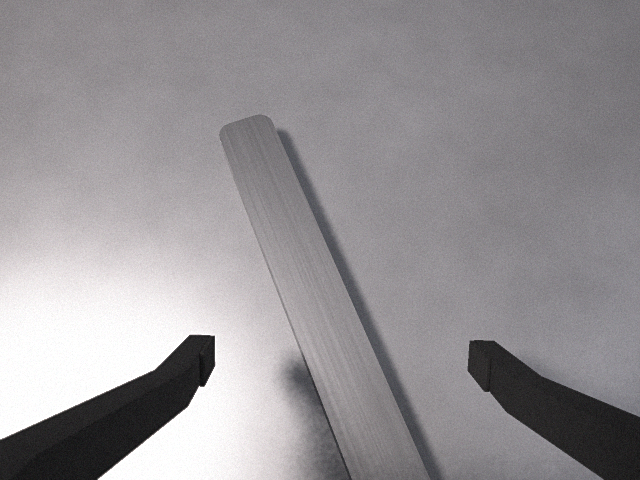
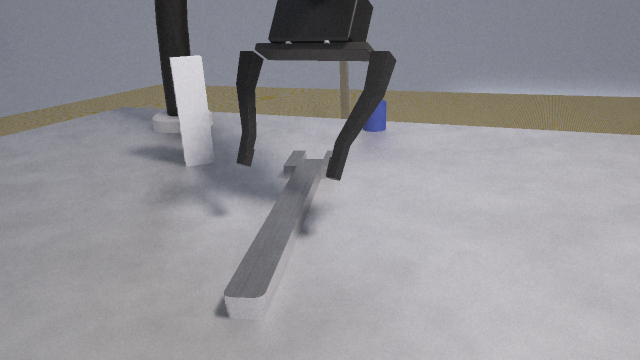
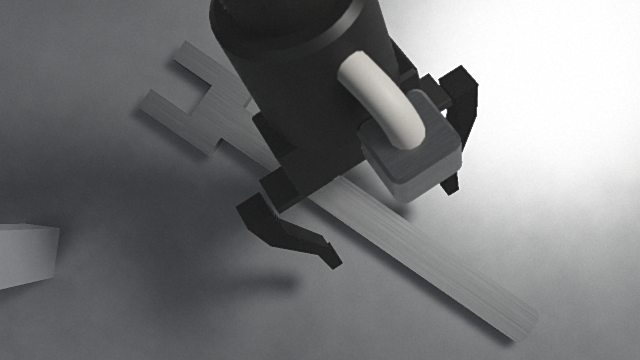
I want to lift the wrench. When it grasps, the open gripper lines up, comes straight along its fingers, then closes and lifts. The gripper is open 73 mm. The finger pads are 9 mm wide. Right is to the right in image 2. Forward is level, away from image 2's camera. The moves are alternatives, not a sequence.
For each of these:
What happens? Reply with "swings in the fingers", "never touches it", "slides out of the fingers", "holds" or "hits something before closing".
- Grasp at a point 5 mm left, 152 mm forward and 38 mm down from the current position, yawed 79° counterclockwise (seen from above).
swings in the fingers
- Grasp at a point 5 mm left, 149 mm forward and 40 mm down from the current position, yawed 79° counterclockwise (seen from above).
swings in the fingers
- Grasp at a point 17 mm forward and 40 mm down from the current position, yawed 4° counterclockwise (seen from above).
swings in the fingers
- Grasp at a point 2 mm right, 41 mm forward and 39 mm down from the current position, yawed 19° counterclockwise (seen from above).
holds
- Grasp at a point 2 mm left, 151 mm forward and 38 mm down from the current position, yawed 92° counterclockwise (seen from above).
slides out of the fingers
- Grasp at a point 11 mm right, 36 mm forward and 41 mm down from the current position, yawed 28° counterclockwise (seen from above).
holds
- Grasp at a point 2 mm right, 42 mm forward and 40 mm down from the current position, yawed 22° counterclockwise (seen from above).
holds
